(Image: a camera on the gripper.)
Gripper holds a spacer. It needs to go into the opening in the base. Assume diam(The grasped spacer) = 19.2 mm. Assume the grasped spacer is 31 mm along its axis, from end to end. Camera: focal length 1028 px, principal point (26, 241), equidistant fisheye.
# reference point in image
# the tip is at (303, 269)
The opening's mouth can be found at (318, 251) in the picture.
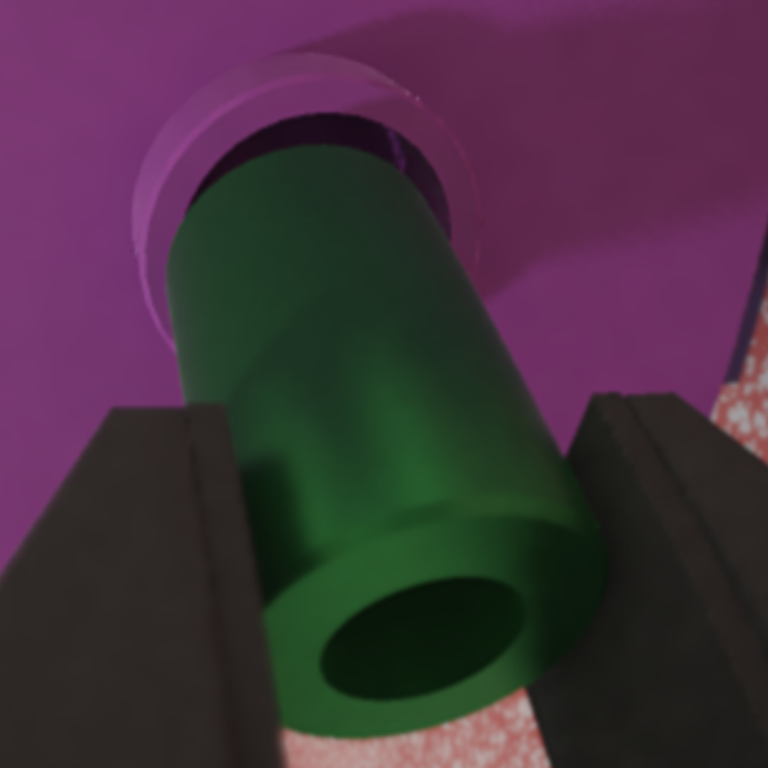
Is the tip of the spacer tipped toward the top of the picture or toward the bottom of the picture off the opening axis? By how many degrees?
11.0 deg up
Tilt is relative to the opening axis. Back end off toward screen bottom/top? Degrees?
Toward screen bottom, 11.0°
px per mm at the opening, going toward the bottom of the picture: 13.3
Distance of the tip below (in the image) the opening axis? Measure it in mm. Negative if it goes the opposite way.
0.5
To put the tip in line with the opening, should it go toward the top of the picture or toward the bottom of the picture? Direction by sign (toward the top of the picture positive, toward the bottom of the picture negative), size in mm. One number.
0.5
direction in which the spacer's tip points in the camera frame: [0.02, -0.54, 0.84]
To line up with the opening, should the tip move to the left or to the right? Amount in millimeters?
1.5 mm right
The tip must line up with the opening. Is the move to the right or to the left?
right
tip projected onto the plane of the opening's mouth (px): (297, 258)
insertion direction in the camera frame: [0.02, -0.37, 0.93]
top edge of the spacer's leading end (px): (324, 145)
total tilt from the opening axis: 11.0 deg
